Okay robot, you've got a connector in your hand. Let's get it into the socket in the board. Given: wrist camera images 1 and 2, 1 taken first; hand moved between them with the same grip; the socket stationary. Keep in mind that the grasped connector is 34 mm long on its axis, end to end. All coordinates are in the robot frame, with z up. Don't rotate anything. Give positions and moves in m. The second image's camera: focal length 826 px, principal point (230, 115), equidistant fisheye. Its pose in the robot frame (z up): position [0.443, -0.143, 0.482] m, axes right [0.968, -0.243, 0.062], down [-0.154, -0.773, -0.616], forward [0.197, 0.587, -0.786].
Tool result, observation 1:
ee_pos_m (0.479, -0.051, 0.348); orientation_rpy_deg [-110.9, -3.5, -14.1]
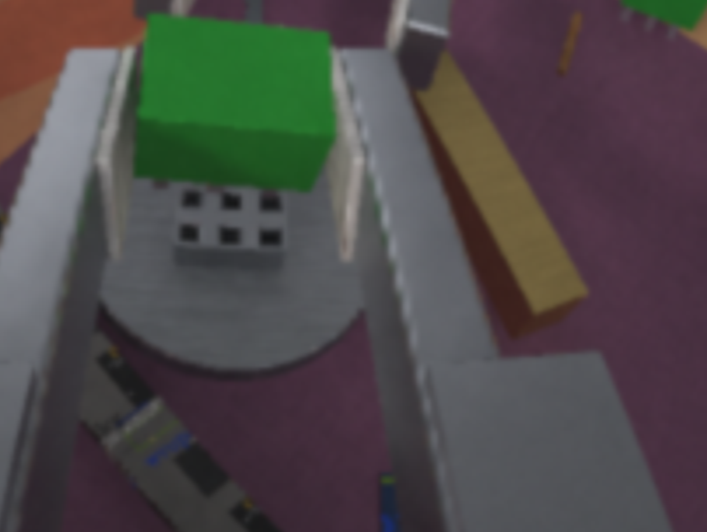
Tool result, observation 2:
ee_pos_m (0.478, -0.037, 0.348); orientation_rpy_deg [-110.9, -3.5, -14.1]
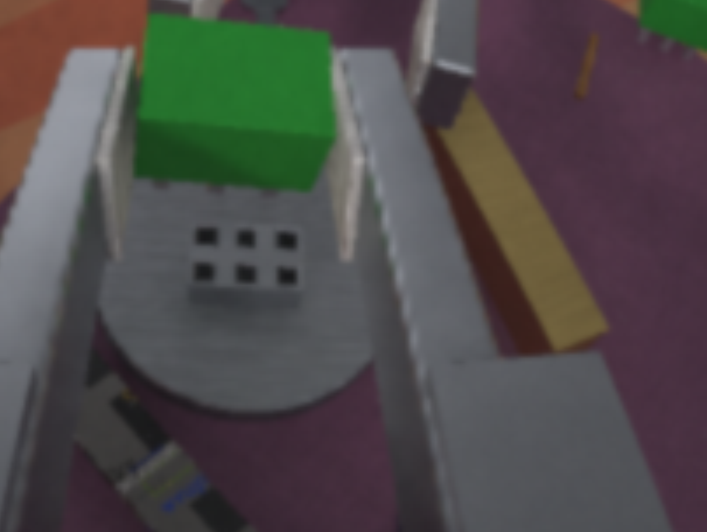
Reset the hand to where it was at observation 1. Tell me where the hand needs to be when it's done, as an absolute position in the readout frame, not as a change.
(0.479, -0.051, 0.348)
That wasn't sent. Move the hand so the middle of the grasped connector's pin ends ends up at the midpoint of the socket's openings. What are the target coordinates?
(0.492, -0.030, 0.287)
